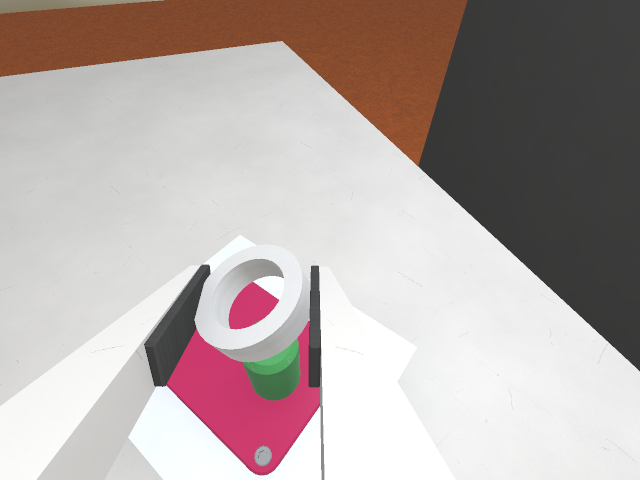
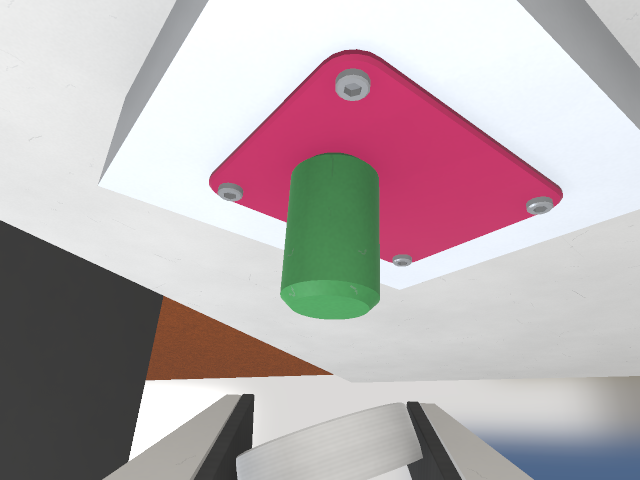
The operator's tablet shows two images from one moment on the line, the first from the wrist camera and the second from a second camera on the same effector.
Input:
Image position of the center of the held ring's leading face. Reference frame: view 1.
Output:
[262, 307]
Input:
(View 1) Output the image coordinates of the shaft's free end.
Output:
[268, 342]
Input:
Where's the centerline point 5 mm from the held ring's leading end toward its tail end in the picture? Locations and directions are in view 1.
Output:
[253, 298]
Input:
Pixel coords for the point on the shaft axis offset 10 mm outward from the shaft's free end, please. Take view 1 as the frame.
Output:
[264, 327]
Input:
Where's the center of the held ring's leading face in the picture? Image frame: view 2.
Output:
[321, 431]
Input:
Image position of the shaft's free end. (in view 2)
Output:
[329, 308]
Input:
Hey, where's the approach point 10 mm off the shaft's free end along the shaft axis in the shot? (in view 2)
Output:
[327, 362]
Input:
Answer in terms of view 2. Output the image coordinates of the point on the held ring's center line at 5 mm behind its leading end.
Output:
[330, 463]
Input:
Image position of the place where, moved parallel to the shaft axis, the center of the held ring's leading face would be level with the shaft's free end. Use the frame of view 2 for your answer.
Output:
[327, 308]
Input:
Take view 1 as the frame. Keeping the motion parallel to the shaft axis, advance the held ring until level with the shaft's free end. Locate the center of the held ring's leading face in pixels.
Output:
[269, 342]
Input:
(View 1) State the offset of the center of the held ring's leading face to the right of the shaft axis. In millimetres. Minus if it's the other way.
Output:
0.4
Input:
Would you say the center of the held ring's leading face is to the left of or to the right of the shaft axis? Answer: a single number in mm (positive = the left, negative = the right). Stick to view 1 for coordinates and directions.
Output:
-0.4
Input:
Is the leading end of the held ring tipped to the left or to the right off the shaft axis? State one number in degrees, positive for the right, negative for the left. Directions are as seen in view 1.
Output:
18.7
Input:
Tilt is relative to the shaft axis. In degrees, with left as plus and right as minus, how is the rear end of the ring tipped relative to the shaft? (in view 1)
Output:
+18.7°
